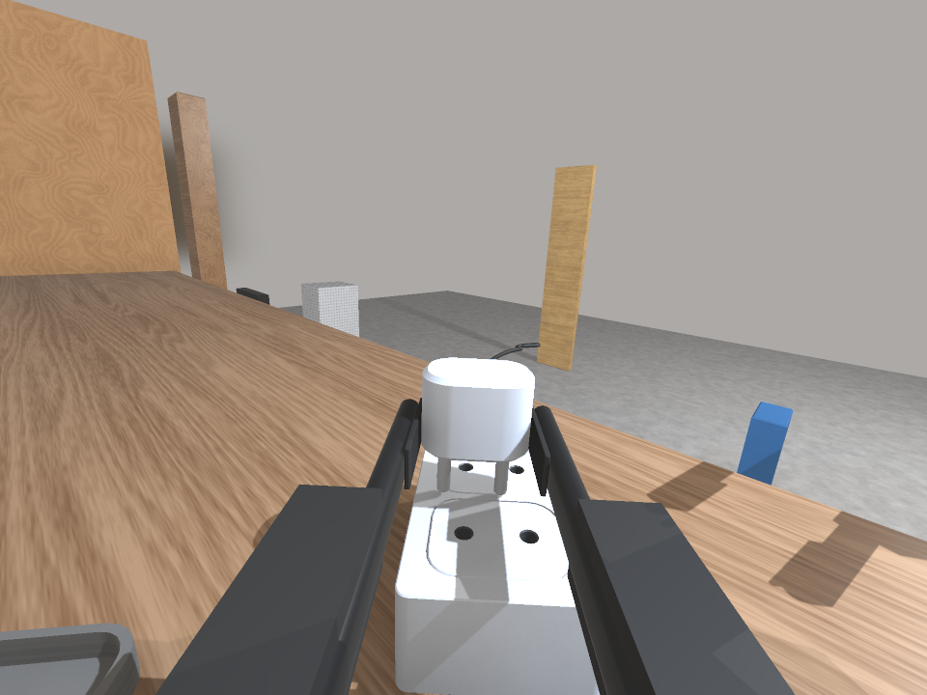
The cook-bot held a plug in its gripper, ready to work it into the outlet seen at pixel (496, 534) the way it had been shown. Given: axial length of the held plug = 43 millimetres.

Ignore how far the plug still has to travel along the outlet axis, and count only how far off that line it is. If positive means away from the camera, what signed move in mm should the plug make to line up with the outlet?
-18.0 mm
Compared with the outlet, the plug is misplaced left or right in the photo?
Left
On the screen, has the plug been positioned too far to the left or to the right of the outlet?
It has been positioned too far to the left.
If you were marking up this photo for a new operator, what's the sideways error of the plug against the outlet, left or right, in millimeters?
Left, 8.6 mm
